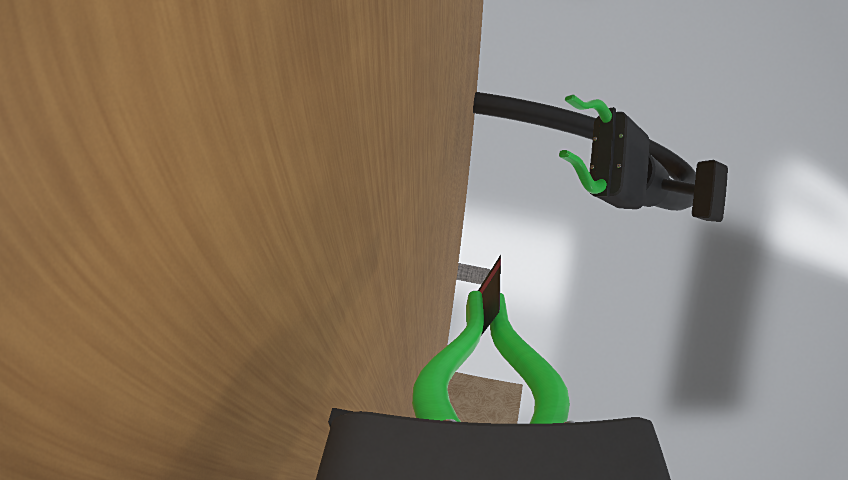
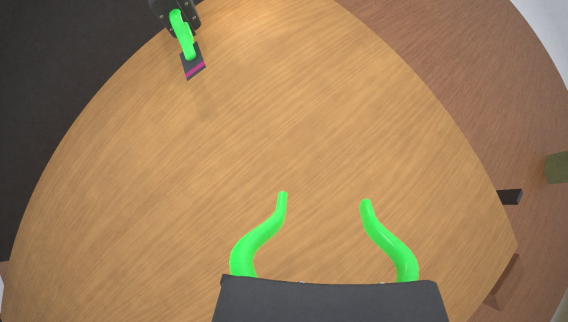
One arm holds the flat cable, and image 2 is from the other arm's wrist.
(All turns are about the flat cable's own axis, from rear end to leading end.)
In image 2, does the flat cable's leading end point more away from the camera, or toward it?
Toward

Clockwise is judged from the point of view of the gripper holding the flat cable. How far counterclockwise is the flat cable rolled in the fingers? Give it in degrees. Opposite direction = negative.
-17
